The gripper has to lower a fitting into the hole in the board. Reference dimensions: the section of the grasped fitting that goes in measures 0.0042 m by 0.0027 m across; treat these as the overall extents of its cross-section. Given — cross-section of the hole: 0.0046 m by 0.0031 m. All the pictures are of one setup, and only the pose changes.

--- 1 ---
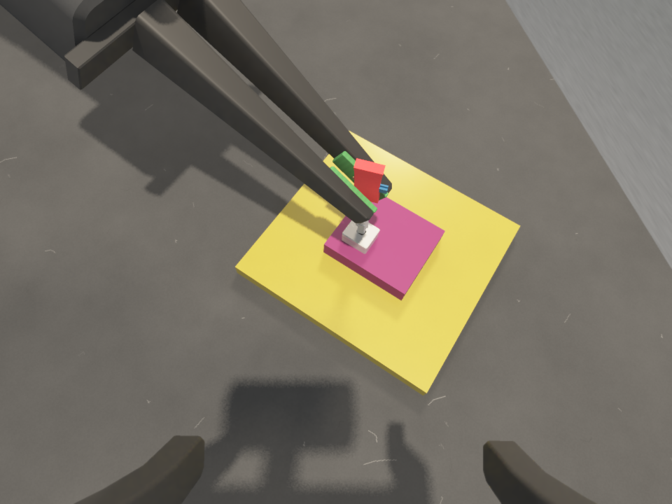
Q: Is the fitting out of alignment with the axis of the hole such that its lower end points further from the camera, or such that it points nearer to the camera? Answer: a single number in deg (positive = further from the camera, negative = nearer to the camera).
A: +1
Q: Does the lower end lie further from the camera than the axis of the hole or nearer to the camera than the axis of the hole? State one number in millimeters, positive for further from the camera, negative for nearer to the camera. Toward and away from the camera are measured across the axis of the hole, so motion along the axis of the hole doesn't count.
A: 0.0
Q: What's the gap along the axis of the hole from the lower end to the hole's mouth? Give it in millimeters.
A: 0.2 mm

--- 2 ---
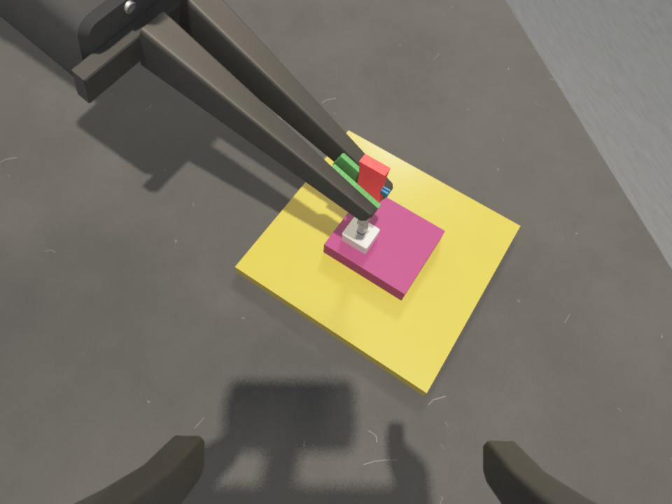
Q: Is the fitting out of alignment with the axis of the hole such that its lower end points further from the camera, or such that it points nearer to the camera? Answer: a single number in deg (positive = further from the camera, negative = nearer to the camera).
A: 0
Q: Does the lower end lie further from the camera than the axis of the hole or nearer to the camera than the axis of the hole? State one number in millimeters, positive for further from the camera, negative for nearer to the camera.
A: 0.0
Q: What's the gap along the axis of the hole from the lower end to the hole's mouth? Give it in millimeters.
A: 0.2 mm

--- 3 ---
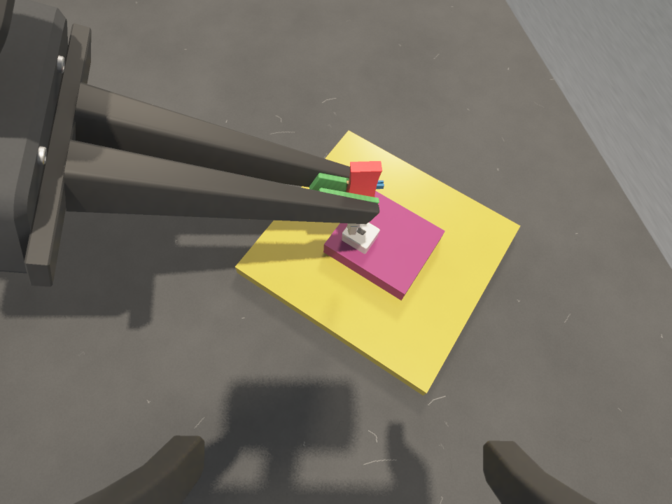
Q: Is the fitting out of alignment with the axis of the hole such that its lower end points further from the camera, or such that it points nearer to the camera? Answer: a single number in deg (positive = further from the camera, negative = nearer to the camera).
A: +1
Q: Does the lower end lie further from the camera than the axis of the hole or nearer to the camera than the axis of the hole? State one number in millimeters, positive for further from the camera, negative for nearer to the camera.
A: -5.2
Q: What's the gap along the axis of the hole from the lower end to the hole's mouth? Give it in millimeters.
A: 6.8 mm

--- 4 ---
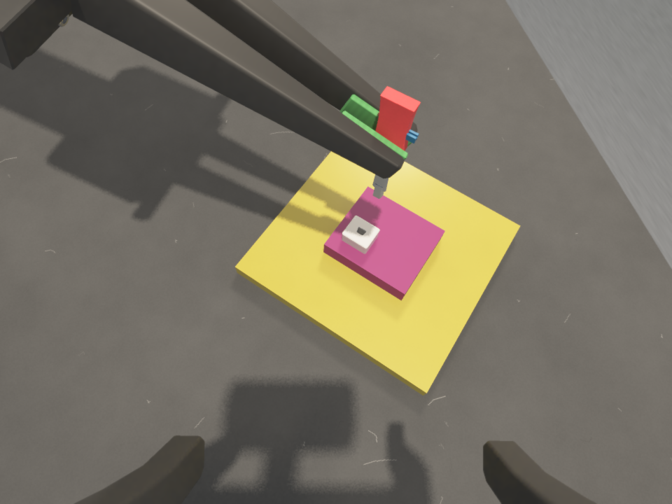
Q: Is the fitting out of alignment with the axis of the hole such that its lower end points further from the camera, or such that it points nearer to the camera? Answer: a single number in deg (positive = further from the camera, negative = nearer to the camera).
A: 0
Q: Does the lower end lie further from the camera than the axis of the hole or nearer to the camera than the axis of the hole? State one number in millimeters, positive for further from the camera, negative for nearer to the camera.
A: -4.0
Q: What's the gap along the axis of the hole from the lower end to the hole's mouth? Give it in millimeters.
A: 41.7 mm

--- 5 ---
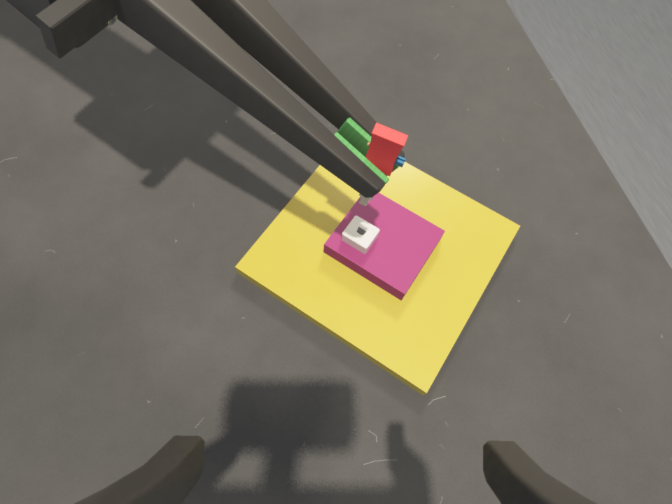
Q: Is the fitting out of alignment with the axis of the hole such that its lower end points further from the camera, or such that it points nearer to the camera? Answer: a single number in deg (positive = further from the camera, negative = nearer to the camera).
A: +6
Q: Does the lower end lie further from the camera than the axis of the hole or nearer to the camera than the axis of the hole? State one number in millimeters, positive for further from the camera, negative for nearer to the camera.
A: +1.5
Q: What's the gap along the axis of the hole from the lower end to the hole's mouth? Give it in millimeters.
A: 24.8 mm

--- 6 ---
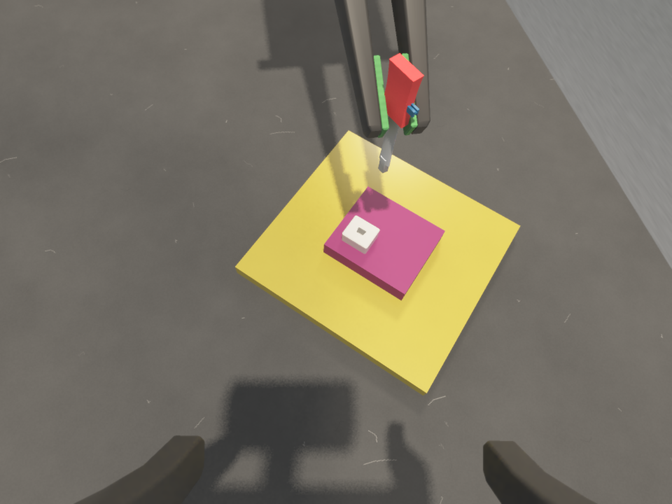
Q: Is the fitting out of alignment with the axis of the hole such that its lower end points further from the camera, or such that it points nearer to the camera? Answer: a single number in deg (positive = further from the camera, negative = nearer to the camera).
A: 0
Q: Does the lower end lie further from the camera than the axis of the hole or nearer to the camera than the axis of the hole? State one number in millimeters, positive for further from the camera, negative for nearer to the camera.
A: +8.3
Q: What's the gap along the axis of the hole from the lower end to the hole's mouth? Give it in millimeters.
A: 42.9 mm

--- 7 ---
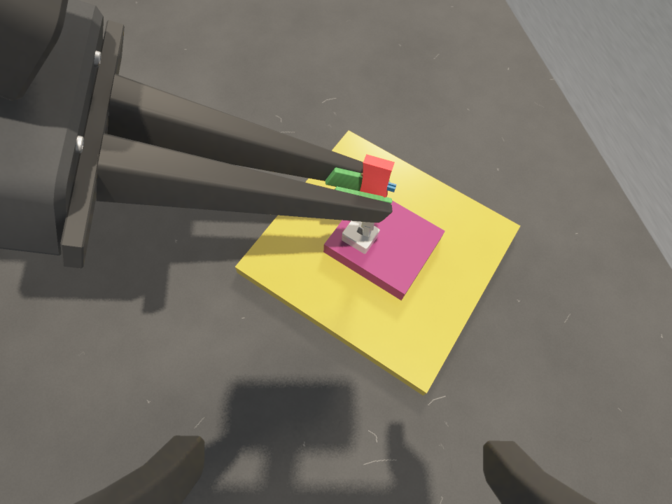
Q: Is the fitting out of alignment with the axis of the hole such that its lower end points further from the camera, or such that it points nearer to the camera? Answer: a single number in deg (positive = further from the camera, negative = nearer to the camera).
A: -2
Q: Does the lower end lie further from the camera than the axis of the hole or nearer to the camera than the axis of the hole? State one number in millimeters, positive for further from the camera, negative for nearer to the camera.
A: -1.3
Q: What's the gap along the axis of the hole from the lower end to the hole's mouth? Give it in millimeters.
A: 0.8 mm

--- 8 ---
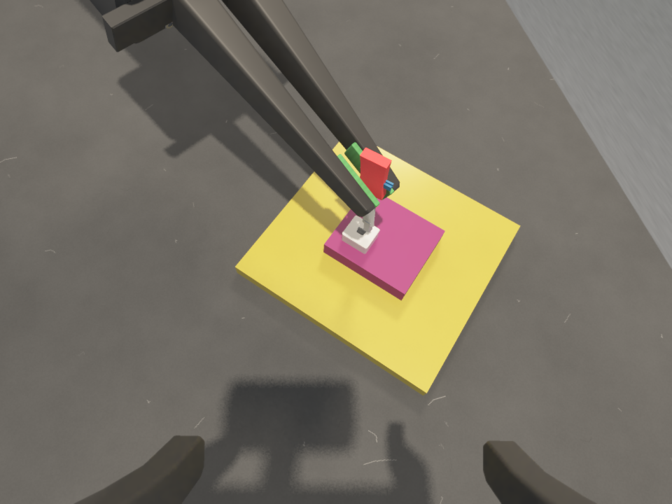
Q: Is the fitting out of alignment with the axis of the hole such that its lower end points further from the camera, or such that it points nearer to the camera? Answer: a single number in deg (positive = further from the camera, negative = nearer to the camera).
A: -1
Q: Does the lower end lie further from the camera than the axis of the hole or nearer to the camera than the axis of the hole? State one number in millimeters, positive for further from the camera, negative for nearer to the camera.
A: -0.1
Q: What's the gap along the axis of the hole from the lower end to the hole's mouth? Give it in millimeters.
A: 3.6 mm
